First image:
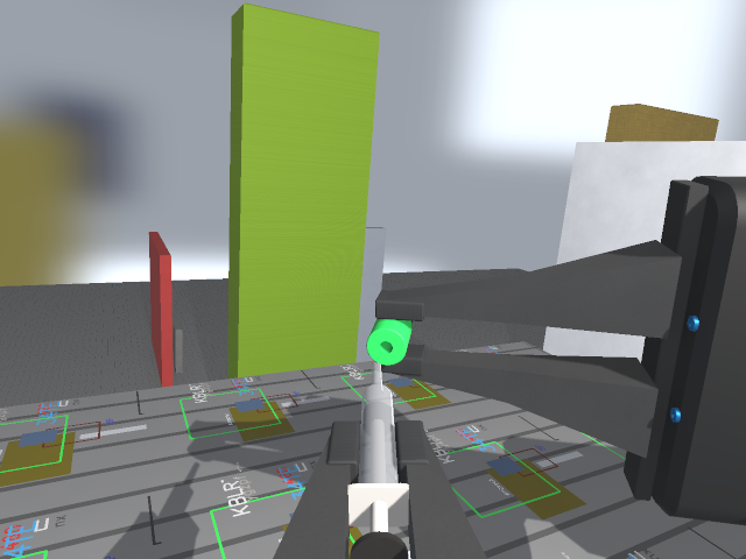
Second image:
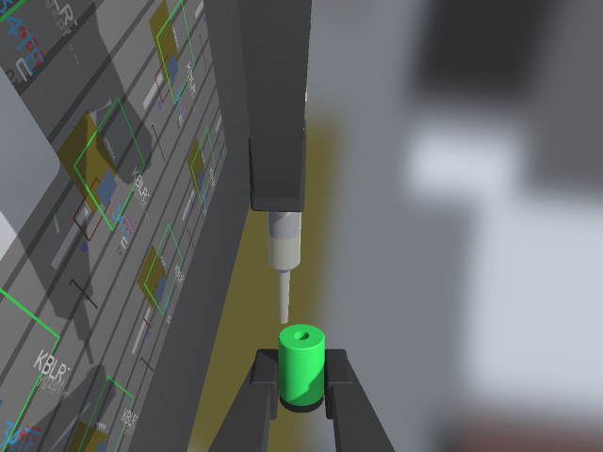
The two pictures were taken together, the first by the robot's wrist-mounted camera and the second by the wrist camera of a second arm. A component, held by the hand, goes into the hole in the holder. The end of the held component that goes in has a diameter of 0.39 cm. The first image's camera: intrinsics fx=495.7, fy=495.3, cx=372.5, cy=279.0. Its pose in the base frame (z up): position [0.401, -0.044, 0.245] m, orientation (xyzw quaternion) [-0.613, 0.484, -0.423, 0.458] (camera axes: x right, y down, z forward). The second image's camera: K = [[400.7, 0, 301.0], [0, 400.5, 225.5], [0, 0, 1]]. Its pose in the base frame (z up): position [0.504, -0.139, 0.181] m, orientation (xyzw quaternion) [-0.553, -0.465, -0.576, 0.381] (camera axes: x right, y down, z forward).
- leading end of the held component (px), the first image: [376, 366]
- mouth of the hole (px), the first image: [386, 347]
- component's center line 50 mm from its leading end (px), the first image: [377, 447]
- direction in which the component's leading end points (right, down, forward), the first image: [0.00, -0.28, 0.96]
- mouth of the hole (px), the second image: [301, 335]
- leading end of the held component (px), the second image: [283, 320]
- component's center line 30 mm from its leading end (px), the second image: [283, 241]
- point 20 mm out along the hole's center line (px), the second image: [301, 279]
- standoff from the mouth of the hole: 3.9 mm
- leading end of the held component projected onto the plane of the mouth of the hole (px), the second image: [283, 331]
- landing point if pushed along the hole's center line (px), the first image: [378, 361]
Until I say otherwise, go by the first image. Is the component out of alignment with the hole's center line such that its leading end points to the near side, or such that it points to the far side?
far side
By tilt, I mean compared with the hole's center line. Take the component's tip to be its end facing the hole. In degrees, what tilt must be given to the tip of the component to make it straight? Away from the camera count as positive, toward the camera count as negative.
-5°
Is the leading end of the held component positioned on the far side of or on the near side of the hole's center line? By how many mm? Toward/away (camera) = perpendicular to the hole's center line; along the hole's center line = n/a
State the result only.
far side, 6.7 mm
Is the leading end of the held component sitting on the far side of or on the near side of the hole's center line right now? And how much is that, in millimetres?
far side, 6.7 mm
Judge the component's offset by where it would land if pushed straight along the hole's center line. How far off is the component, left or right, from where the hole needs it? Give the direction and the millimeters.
0.8 mm left
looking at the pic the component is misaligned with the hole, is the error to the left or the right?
to the left
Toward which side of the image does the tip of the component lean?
Left
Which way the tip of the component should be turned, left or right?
It should be turned to the right.
